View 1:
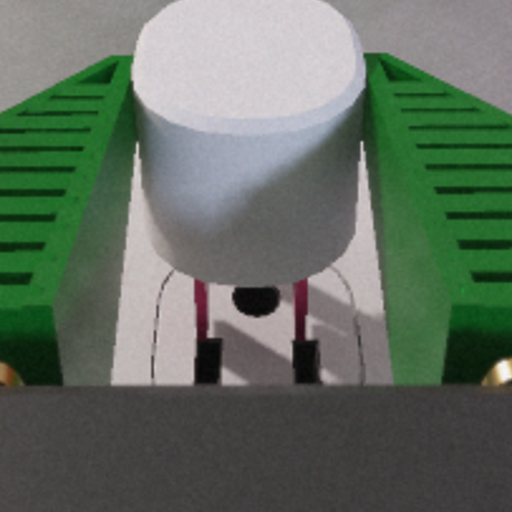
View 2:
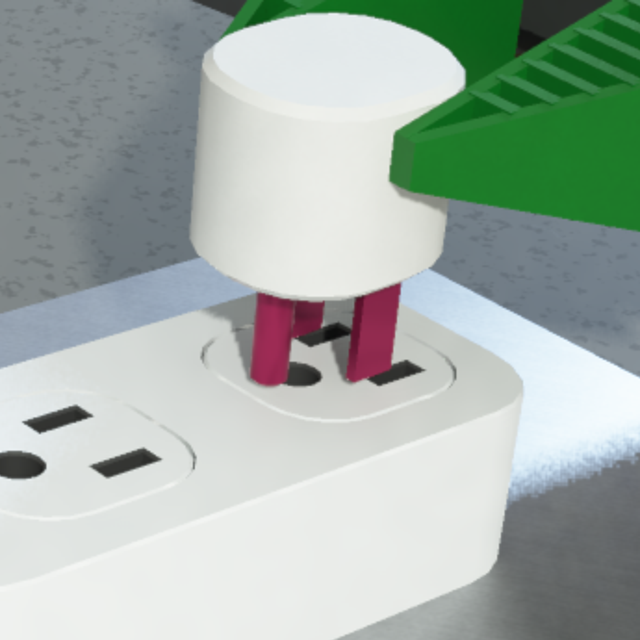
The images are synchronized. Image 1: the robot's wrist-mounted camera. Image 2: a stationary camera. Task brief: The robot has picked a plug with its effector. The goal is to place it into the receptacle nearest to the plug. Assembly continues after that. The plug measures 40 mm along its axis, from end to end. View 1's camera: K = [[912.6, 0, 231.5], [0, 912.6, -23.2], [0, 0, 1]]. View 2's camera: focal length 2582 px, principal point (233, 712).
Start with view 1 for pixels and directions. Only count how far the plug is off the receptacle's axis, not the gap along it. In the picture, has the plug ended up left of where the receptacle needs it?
Yes
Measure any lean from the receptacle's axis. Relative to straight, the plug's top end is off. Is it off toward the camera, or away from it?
away
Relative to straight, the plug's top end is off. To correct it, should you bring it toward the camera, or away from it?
toward
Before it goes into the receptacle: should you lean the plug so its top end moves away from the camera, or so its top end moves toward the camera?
toward
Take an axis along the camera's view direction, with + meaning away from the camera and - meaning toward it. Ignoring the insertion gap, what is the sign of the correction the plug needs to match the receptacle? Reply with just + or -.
-
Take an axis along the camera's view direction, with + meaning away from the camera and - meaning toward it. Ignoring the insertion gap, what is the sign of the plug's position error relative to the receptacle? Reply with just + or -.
+
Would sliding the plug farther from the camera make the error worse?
Yes
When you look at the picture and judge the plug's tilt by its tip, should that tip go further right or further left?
The tip should go further left.
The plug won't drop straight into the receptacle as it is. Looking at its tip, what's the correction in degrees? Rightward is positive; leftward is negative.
-2°
